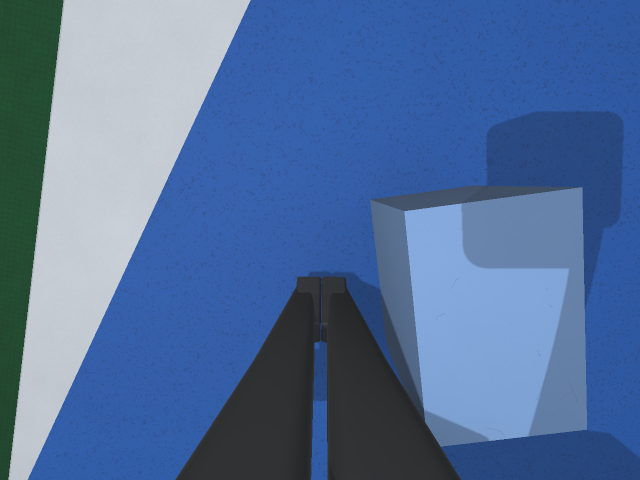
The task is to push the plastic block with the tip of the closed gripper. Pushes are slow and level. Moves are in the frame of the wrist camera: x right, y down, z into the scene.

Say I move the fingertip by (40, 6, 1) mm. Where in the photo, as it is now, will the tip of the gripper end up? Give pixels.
(424, 301)

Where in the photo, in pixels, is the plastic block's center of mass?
(454, 289)

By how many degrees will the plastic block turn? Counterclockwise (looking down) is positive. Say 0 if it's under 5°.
46

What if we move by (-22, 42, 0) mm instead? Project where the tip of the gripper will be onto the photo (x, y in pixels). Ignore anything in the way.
(264, 395)
